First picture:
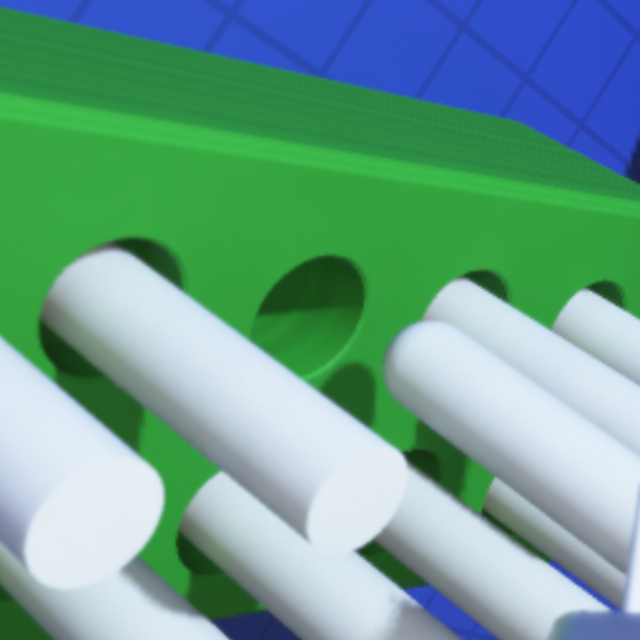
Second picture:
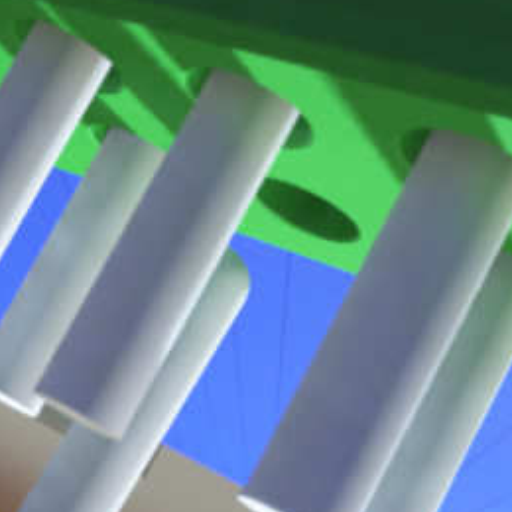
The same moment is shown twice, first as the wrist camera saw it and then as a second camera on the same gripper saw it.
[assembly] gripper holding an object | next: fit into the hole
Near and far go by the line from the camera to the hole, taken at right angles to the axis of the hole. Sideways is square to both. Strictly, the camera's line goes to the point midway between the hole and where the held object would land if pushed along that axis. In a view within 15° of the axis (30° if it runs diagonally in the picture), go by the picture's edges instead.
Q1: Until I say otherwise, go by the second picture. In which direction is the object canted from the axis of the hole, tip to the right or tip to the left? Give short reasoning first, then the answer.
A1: Tip at [228, 248]
20 mm back along its center line: [124, 418]
If it were straight, that would be at [132, 424]
The difference has a component of 9.3 px to the left
At about 10.42 px/mm, that's 9.3 / 10.42 = 0.9 mm
Its rear end leans asin(0.9 / 20) = 3° that way, so its tip points to the right
=> Right

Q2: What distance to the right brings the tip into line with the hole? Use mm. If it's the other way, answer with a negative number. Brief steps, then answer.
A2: Tip at [228, 248], hole at [301, 210]
Gap along the axis ≈ 6.0 mm
Pushed straight in, it lands at [256, 197]
Its miss has a component of 45.6 px to the left
Scale that way ≈ 10.31 px/mm
Offset = 45.6 / 10.31 = 4.4 mm
=> 4.4

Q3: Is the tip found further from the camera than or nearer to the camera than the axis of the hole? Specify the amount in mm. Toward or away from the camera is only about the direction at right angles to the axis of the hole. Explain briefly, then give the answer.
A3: The second picture: tip at [228, 248], hole at [301, 210]
The first picture: tip at [400, 345], hole at [311, 319]
Let g be the gap along the axis, d the offset away from the second picture's camera, and s the offset to the right in the second picture
s ≈ -4.4 mm
In the second picture it looks 6.5 mm out along the axis: 0.95 g + 0.31 d + 0.01 s = 6.5
In the first picture it looks -2.5 mm across the axis (down is positive): -1.0 d - 0.03 s = -2.5
Solving: g = 6.0 mm, d = 2.6 mm
=> Further, 2.6 mm

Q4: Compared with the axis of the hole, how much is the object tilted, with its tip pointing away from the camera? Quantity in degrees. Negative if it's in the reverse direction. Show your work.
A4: Tip at [228, 248]
20 mm back along its center line: [124, 418]
If it were straight, that would be at [132, 424]
The difference has a component of 0.5 px nearer to the camera
At about 1.01 px/mm, that's 0.5 / 1.01 = 0.5 mm
Its rear end leans asin(0.5 / 20) = 1° that way, so its tip points further from the camera
=> 1

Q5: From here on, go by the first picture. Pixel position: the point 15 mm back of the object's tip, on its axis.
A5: [518, 431]

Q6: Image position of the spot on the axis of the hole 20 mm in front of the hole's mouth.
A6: [464, 426]

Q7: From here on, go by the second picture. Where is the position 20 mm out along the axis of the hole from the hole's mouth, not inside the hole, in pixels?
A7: [204, 389]

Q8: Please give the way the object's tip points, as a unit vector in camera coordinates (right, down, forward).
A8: [0.54, -0.83, 0.14]

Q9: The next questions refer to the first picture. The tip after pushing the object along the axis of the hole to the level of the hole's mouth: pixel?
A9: [357, 316]

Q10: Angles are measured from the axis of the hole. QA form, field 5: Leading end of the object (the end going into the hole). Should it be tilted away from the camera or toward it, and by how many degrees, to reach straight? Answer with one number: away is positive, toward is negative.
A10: 3°

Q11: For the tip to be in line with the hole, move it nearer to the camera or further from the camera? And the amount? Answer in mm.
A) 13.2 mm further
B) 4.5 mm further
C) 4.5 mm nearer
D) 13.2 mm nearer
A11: C

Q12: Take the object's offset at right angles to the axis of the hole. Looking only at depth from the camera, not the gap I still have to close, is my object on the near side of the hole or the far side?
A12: It's on the far side.
